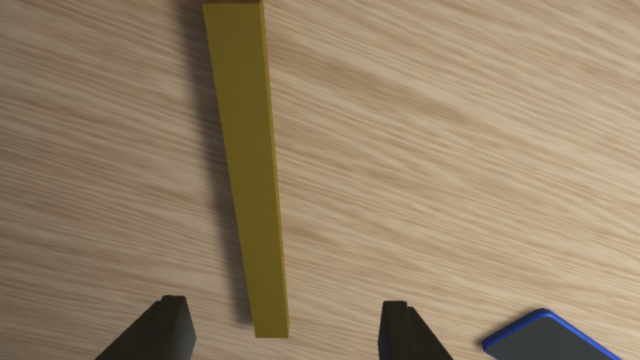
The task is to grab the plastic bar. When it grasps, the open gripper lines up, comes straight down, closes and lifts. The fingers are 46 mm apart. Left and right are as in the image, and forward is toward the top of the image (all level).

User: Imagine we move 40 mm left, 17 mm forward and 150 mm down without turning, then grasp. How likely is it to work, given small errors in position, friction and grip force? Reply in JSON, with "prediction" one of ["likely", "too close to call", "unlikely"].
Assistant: {"prediction": "unlikely"}
